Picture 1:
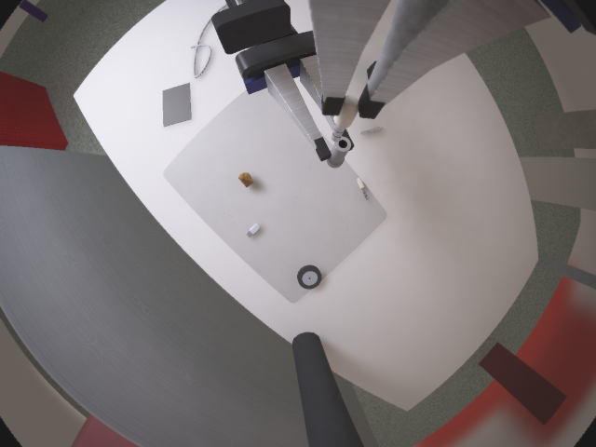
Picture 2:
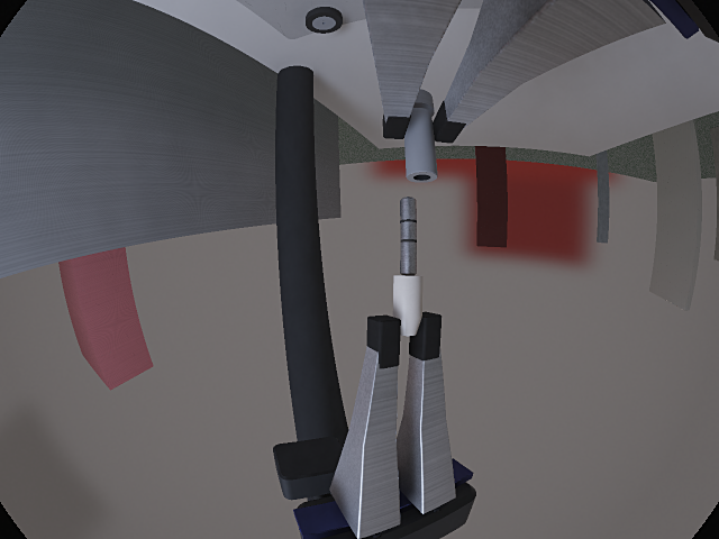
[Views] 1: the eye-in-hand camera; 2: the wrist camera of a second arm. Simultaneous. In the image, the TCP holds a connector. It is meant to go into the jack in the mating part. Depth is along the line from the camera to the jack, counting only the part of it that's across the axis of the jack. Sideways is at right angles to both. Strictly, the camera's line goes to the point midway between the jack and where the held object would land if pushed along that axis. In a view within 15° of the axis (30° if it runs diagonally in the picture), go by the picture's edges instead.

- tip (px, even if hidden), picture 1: (335, 138)
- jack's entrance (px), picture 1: (342, 144)
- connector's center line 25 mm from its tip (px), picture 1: (341, 123)
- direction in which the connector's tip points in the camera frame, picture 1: [0.01, 0.01, 1.00]
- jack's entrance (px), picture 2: (422, 177)
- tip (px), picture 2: (408, 198)
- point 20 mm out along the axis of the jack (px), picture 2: (424, 224)
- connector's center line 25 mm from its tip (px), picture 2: (408, 262)
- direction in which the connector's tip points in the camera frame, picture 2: [0.01, -1.00, 0.01]
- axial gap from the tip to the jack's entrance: 1.0 cm
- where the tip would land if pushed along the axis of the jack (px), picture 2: (407, 174)
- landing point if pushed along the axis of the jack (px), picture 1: (333, 143)
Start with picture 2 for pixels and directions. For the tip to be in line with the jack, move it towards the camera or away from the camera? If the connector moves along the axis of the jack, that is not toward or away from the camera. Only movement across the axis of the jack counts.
away
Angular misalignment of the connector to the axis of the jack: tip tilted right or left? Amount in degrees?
1° right
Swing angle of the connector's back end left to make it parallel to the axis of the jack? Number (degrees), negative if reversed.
-1
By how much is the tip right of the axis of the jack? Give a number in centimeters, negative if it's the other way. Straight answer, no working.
-0.6
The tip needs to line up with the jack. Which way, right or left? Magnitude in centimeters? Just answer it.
0.6 cm right
